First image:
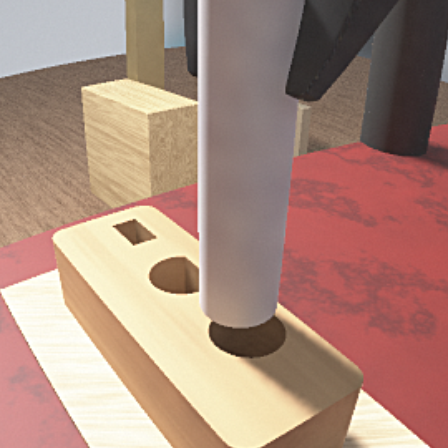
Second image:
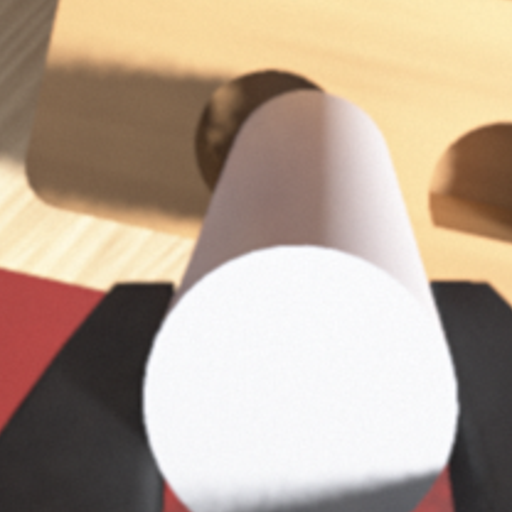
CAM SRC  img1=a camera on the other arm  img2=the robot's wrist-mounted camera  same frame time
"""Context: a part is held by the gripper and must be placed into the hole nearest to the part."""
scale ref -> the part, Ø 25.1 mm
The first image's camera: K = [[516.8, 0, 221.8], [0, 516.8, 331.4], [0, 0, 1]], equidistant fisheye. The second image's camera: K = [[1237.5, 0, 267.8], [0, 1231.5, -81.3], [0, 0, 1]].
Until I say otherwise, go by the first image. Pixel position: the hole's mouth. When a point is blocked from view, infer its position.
(247, 331)
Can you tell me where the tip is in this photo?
(238, 301)
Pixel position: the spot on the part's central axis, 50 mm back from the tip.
(245, 157)
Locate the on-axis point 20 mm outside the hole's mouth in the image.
(251, 280)
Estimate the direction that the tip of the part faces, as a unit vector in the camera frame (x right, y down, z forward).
[-0.02, 0.73, 0.69]
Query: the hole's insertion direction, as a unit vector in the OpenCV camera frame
[-0.03, 0.76, 0.65]
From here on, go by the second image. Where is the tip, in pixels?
(309, 169)
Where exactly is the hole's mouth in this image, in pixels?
(271, 145)
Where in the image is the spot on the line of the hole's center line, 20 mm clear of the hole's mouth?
(270, 175)
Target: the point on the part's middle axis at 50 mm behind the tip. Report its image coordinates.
(306, 253)
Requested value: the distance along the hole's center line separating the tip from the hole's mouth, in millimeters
7.7 mm
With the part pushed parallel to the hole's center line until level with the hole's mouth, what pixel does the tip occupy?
(308, 158)
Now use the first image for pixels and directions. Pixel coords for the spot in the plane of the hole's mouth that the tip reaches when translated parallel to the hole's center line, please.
(237, 319)
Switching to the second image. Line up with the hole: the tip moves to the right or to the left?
Left
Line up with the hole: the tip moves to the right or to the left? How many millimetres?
Left, 6.1 mm
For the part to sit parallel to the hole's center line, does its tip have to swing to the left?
Yes
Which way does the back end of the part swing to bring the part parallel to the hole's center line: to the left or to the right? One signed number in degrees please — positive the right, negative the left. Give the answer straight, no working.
1.7
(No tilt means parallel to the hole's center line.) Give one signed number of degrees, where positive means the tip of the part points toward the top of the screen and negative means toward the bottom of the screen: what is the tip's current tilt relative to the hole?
-2.5
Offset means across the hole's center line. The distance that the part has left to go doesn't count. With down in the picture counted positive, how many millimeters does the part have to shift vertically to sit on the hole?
-2.2 mm
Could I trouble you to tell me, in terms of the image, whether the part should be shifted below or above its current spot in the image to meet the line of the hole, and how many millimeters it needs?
Above, 2.2 mm
